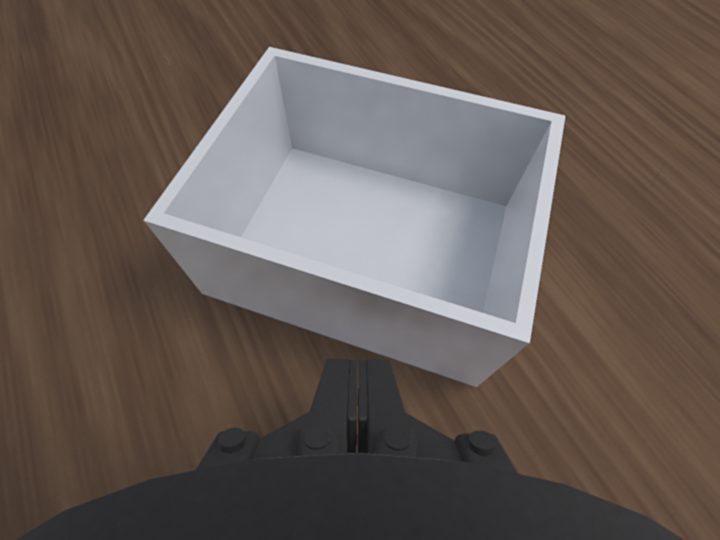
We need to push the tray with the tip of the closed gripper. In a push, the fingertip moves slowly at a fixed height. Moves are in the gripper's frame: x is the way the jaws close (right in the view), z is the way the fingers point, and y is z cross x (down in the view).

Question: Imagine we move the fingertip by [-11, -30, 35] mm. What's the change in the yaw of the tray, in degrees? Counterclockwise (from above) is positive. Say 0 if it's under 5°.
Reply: -9

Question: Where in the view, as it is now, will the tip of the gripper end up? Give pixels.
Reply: [324, 228]

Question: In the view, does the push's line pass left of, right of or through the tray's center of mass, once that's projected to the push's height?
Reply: Left of it

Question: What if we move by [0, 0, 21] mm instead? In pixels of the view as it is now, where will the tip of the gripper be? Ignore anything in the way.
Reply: [358, 338]

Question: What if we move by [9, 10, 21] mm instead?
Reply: [386, 365]

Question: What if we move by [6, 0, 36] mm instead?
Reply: [375, 315]

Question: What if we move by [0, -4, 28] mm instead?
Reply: [358, 316]

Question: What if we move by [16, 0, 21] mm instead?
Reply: [412, 339]

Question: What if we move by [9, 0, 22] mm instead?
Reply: [387, 335]
